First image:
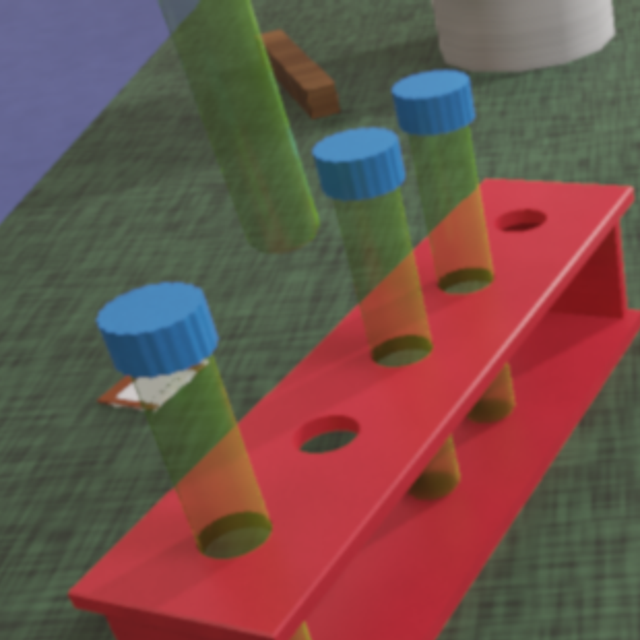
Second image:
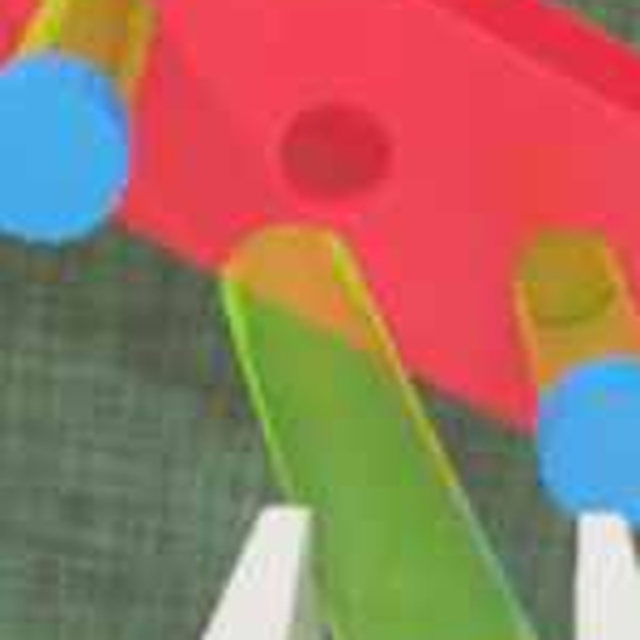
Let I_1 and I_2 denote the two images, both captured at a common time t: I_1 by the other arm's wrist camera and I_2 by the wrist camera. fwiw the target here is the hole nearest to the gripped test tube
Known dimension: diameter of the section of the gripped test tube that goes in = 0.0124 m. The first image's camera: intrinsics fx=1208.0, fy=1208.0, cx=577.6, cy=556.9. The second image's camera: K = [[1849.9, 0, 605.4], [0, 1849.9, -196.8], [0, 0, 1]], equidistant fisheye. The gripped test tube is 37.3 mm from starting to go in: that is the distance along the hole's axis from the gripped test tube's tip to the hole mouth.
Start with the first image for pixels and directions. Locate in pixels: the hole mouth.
(326, 434)

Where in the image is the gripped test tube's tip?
(284, 234)

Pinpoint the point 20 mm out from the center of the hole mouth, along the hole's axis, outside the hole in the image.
(298, 339)

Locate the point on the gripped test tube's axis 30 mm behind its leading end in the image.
(226, 66)

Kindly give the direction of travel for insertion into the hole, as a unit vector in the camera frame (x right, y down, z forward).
[0.11, 0.76, 0.64]

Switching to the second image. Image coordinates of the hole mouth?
(336, 156)

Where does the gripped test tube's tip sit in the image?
(287, 279)

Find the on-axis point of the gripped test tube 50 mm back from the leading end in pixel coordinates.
(410, 588)

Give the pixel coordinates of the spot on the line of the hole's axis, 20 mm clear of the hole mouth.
(338, 226)

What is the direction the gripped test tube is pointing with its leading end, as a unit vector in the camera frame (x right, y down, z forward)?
[-0.32, -0.20, 0.93]

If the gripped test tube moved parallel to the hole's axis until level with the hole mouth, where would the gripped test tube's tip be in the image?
(292, 140)

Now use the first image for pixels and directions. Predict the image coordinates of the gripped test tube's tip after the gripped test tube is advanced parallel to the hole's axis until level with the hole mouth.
(336, 418)

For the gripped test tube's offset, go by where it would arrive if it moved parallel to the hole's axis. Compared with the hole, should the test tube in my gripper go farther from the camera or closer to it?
It should go closer to the camera.

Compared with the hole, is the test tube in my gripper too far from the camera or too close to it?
It's too far from the camera.

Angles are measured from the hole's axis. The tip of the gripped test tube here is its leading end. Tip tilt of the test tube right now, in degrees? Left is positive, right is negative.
-3°

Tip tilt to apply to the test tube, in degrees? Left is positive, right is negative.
+3°

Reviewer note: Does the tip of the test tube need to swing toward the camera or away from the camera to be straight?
The tip needs to swing 10° toward the camera.

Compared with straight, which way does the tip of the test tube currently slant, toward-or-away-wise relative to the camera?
Away from the camera

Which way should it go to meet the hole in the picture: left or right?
Left

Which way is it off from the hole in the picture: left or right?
Right
